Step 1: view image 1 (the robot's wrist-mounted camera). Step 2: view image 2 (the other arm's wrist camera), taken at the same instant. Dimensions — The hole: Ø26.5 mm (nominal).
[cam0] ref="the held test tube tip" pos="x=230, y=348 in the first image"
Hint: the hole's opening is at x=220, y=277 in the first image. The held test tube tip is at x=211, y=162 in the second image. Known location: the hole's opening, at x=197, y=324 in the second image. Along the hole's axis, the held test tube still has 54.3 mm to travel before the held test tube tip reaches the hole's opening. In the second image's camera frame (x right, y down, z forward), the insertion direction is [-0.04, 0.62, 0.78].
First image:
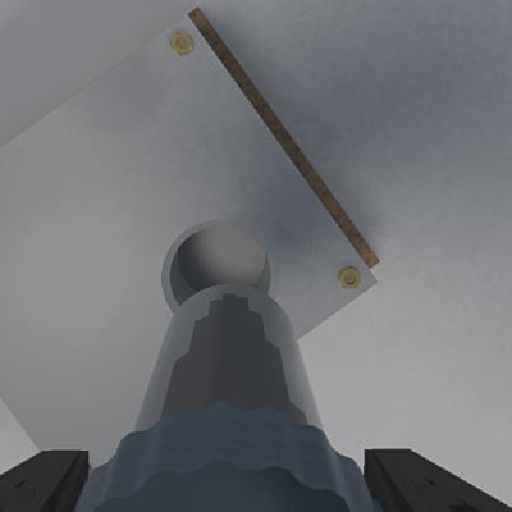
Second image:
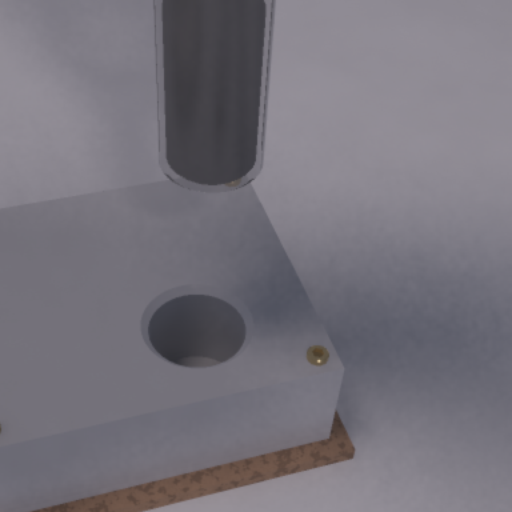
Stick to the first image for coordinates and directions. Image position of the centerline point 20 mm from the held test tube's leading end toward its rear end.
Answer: x=229, y=397
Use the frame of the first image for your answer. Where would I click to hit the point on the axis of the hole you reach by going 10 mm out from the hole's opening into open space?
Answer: x=219, y=287
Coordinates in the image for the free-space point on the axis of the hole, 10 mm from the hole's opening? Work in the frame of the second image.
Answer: x=197, y=299
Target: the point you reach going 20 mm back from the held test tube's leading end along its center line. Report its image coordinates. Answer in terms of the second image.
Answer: x=212, y=82
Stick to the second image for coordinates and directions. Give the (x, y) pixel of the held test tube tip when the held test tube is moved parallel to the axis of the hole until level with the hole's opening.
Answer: x=206, y=326
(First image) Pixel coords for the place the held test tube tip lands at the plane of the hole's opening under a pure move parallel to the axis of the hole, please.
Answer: x=229, y=276
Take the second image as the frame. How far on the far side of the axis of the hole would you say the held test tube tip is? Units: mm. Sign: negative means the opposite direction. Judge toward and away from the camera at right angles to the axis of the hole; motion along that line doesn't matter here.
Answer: 0
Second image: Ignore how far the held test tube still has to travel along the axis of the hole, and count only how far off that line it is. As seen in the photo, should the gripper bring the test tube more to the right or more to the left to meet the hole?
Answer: It should bring it more to the left.
